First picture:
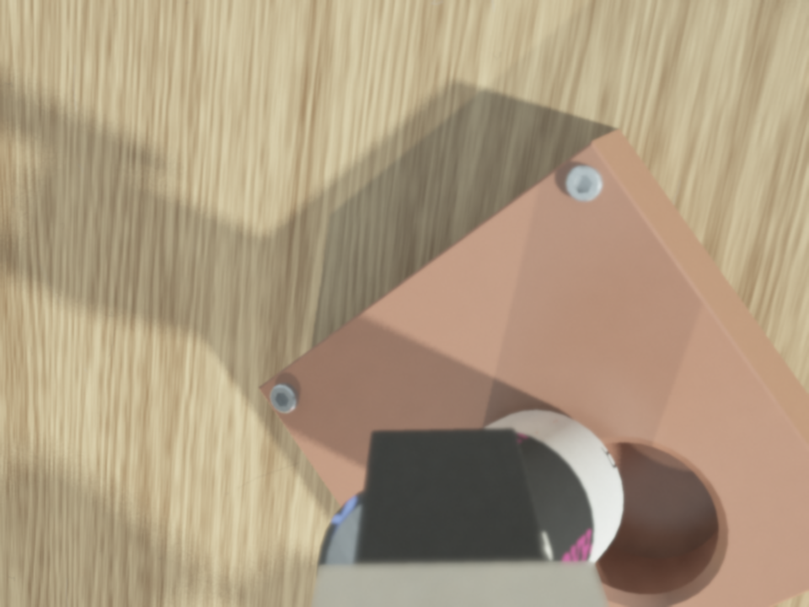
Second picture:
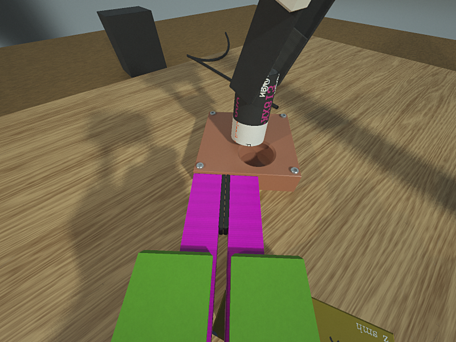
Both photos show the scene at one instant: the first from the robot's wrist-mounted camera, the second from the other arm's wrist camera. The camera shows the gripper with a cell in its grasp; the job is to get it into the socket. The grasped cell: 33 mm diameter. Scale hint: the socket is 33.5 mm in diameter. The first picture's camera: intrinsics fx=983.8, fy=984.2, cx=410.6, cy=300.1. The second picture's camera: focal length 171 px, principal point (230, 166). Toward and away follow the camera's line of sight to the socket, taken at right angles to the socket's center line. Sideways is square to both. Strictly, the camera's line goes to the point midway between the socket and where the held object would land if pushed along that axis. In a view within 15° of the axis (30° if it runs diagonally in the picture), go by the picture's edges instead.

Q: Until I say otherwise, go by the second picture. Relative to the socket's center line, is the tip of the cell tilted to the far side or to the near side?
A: Near side
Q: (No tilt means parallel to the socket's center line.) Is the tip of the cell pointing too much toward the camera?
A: Yes
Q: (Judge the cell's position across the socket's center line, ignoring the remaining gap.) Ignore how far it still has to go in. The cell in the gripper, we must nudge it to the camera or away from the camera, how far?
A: To the camera, 14.8 mm.
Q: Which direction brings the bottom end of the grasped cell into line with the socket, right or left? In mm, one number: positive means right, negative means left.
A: +10.9
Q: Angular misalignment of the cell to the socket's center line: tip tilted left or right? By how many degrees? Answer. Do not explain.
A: Left, 3 deg
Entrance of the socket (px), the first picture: (630, 523)
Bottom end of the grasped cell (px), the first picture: (541, 491)
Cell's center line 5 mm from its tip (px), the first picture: (533, 497)
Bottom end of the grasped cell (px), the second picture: (247, 137)
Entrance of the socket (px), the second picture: (256, 152)
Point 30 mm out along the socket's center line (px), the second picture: (260, 127)
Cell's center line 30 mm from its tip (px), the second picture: (252, 108)
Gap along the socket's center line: 5.1 mm
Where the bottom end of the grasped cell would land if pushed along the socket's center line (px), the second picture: (247, 140)
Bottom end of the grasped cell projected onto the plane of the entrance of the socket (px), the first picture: (548, 480)
